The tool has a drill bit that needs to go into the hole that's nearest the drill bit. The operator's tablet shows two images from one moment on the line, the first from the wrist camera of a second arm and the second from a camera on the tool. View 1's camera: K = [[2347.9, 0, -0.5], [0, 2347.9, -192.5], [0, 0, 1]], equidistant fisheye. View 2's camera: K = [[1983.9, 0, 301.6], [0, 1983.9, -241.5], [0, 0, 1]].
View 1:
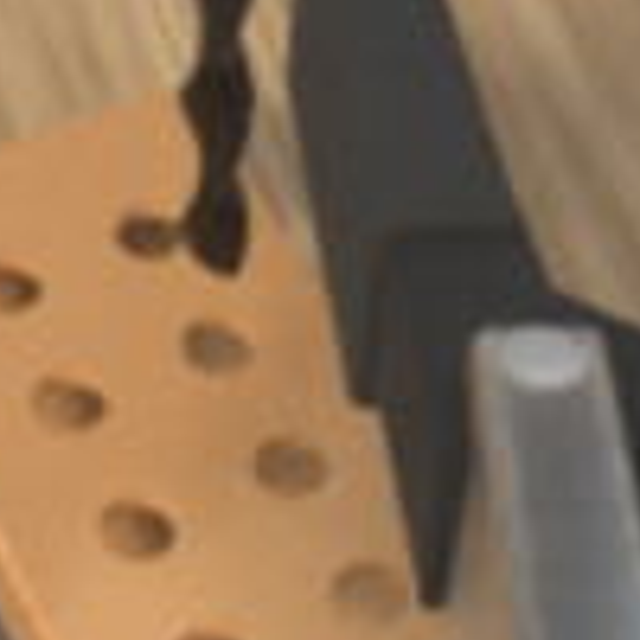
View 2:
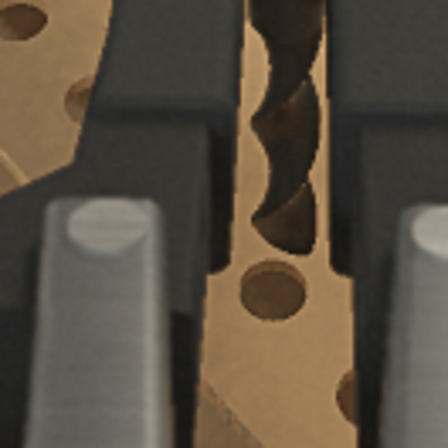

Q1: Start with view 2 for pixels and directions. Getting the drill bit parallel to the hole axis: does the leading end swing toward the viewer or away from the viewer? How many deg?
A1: 1° toward
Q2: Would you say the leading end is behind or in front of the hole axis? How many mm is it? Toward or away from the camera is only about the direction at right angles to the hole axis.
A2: 1 mm in front
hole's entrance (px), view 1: (218,344)
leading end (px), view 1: (212,256)
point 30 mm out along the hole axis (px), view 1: (220,131)
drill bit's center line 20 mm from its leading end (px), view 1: (216,104)
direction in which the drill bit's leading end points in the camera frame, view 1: [0.05, 0.77, 0.64]
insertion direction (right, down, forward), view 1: [0.06, 0.76, 0.65]
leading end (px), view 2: (283,236)
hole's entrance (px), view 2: (272,290)
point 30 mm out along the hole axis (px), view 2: (276,114)
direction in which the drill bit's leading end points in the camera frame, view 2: [-0.01, 0.70, 0.71]
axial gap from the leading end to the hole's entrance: 12 mm
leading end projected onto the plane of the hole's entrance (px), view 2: (282,299)
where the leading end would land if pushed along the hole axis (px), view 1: (212,333)
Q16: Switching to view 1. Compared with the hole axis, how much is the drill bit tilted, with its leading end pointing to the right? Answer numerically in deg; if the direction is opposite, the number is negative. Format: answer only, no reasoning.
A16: -1
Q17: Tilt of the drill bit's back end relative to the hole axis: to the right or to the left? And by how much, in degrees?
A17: 1° right
